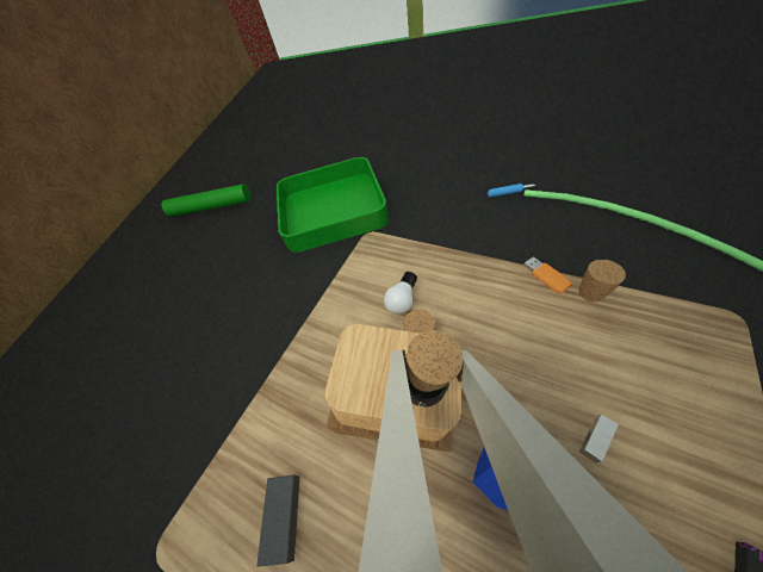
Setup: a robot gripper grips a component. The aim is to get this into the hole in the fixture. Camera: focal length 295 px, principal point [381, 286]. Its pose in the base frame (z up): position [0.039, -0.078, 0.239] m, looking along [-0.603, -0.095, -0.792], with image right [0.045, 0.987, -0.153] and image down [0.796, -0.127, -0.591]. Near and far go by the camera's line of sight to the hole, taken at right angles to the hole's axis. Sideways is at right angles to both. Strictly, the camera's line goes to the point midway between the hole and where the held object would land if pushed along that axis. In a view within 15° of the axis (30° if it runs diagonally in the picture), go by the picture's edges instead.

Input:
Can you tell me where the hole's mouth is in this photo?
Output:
[425, 376]
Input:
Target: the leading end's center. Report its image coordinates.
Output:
[425, 373]
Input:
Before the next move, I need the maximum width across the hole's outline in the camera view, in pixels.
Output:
45
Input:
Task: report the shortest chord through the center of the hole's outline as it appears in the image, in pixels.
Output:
41
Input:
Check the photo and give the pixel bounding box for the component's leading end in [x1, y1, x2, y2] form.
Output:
[408, 356, 443, 391]
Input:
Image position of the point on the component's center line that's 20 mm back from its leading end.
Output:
[431, 362]
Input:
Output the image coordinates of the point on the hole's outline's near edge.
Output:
[417, 396]
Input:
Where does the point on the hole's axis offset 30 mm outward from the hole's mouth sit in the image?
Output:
[432, 356]
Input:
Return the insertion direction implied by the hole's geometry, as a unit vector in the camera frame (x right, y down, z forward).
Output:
[0.00, 0.58, 0.82]
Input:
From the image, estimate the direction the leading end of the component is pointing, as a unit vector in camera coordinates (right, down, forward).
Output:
[0.00, 0.52, 0.86]
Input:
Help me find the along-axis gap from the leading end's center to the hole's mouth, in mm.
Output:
7.8
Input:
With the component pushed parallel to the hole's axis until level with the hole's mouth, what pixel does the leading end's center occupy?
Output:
[424, 378]
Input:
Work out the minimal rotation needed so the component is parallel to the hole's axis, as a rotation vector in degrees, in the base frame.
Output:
[0, -4, 1]
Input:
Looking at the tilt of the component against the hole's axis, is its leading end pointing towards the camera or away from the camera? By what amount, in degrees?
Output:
4 degrees away
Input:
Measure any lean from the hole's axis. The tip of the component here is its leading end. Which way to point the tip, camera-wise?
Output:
Toward the camera.
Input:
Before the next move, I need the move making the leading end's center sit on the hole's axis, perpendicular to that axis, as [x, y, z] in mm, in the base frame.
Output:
[-0.9, 0.6, -0.1]
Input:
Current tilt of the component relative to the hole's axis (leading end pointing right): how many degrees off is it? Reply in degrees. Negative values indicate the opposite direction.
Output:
-2
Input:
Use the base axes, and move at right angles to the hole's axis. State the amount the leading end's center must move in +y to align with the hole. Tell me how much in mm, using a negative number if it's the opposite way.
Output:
0.6
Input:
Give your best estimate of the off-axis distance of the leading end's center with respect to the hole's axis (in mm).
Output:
1.1
